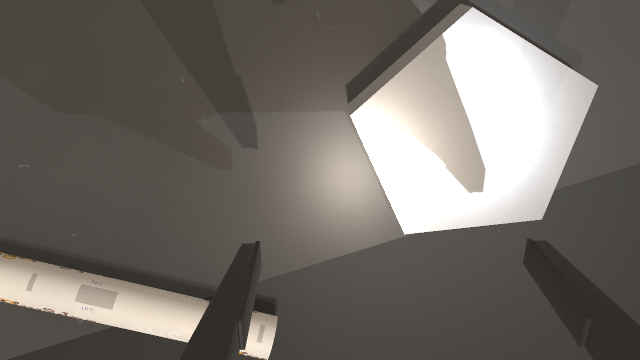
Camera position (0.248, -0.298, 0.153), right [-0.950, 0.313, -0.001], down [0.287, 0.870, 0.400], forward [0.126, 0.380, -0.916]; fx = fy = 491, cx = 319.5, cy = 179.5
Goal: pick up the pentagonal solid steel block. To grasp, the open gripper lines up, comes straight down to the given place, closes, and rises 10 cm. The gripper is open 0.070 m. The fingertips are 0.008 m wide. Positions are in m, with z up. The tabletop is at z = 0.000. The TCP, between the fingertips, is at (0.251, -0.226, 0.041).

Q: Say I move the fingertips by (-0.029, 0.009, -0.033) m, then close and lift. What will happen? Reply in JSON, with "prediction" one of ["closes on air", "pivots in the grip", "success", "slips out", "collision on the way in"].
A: {"prediction": "success"}
